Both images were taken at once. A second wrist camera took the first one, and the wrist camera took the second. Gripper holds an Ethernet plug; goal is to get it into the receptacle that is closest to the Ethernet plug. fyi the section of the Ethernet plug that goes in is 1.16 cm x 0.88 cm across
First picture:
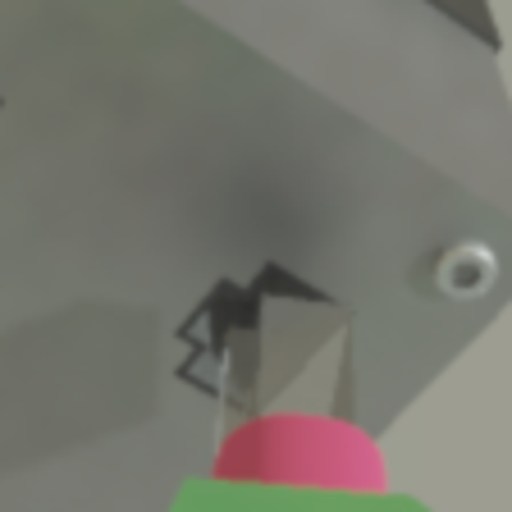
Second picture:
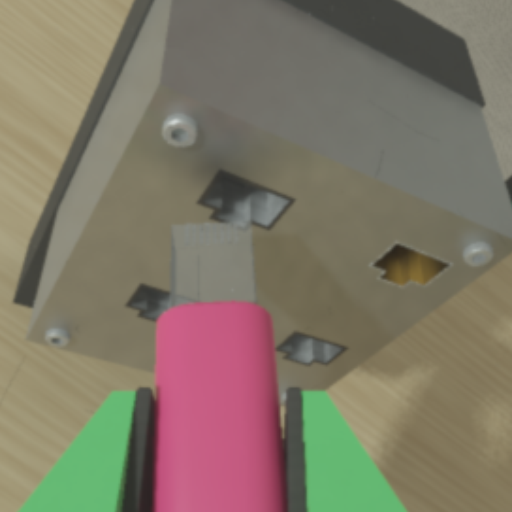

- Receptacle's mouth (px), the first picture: (262, 343)
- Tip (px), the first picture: (296, 358)
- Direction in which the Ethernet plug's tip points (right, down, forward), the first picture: [0.07, -0.66, 0.75]
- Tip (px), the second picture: (212, 235)
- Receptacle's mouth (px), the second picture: (246, 201)
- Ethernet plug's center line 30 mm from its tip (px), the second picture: (218, 427)
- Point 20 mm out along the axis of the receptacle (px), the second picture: (244, 304)
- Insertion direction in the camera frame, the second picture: [0.00, -0.80, 0.61]
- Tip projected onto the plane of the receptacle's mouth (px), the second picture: (214, 193)
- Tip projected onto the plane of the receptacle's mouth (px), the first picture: (291, 295)
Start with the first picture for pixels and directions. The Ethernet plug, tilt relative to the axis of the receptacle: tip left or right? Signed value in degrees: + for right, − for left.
3.8
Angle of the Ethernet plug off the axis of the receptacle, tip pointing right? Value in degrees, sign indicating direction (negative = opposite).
3.8
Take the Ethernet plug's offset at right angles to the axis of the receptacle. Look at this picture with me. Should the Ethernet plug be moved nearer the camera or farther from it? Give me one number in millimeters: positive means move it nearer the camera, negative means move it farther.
-4.5 mm
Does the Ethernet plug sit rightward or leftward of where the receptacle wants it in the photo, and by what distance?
Rightward, 2.6 mm
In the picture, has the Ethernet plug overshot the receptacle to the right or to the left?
It has overshot to the right.
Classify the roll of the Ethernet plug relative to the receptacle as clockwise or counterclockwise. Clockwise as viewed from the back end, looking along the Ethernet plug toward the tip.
Counterclockwise
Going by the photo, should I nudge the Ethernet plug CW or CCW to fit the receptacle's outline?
Nudge it 29.2° CW.
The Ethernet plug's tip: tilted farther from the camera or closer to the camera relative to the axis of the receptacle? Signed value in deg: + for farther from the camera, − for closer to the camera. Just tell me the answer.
-3.0
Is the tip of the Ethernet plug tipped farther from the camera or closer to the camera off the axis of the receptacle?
Closer
